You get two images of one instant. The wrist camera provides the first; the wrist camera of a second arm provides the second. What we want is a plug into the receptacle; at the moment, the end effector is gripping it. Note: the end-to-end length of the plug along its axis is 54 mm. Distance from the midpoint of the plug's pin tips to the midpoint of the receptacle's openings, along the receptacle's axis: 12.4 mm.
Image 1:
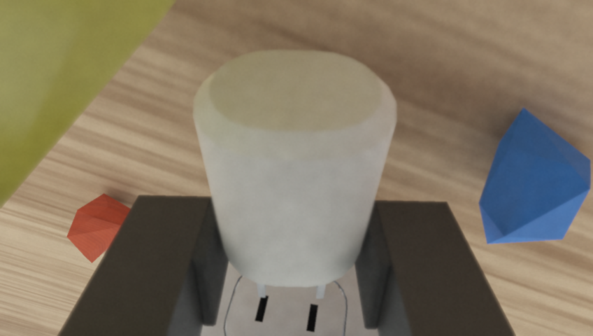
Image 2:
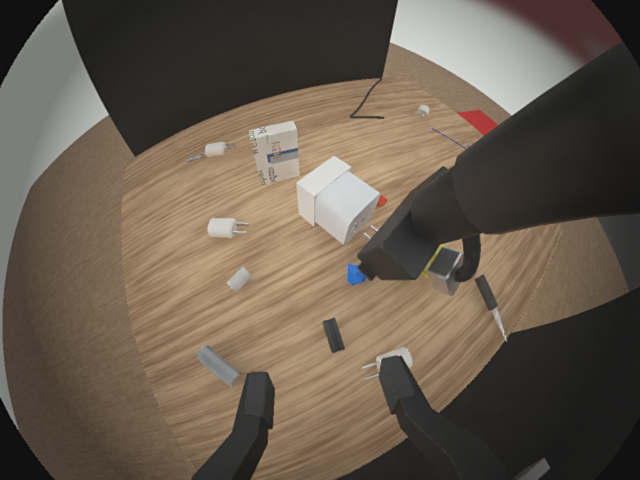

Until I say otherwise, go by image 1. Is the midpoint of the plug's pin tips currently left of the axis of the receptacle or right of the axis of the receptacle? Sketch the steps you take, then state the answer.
Tip at (291, 285), receptacle at (286, 312)
Gap along the axis ≈ 12.4 mm
Pushed straight in, it lands at (290, 307)
Its miss has a component of 3.7 px right
Scale that way ≈ 4.03 px/mm
Offset = 3.7 / 4.03 = 0.9 mm
Answer: Right
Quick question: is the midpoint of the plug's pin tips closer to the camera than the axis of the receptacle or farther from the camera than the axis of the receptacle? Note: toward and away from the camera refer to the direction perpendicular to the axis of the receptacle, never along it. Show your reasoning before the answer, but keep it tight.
Image 1: tip at (291, 285), receptacle at (286, 312)
Image 2: tip at (367, 230), receptacle at (359, 222)
Let g be the gap along the axis, d the offset away from image 1's camera, and s the offset to the right in image 1
s ≈ 0.9 mm
In image 1 it looks 5.9 mm out along the axis: 0.37 g + 0.93 d - 0.01 s = 5.9
In image 2 it looks 12.3 mm out along the axis: 0.98 g + 0.19 d - 0.07 s = 12.3
Solving: g = 12.3 mm, d = 1.4 mm
Answer: Farther
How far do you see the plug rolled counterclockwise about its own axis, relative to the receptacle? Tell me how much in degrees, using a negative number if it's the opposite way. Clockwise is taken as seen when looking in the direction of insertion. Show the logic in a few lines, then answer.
Across its tip, its midline runs from (259, 284) to (322, 285)
Matched to the receptacle, that would run from (260, 279) to (322, 290)
So it's rolled about 10° counterclockwise
Answer: 10
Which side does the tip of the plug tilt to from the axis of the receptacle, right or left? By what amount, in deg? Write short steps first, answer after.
Tip at (291, 285)
50 mm back along its center line: (295, 113)
If it were straight, that would be at (295, 113)
The difference has a component of 0.0 px right
At about 7.7 px/mm, that's 0.0 / 7.7 = 0.0 mm
Its rear end leans asin(0.0 / 50) = 0° that way
Answer: 0°
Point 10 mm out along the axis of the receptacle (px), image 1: (287, 295)
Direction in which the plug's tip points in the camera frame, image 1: [-0.02, 0.67, 0.74]
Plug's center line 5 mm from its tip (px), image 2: (370, 232)
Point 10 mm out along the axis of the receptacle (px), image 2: (366, 228)
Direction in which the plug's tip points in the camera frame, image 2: [-0.74, -0.62, 0.27]
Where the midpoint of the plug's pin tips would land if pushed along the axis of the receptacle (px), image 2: (359, 224)
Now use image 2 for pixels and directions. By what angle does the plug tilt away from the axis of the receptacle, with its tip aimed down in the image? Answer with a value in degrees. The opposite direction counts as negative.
0
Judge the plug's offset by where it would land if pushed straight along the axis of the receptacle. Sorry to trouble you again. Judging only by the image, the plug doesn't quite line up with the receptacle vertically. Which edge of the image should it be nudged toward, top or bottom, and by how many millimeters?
Top, 1.4 mm
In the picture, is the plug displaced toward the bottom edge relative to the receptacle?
Yes
